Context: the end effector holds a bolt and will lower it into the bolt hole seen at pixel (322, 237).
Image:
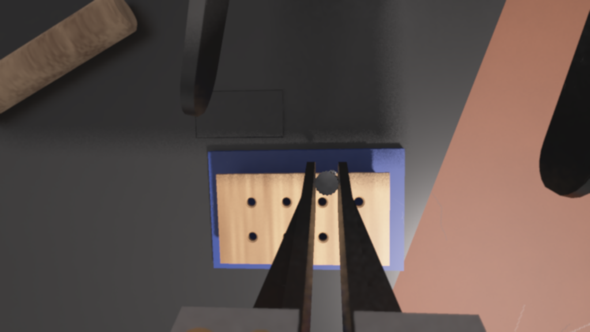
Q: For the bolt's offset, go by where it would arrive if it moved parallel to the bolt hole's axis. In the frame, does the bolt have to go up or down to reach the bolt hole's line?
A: It has to go down in the frame.

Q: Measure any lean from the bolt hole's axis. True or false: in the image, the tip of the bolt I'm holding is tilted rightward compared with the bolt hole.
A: True

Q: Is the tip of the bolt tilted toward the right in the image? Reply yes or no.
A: yes

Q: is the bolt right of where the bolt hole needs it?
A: yes
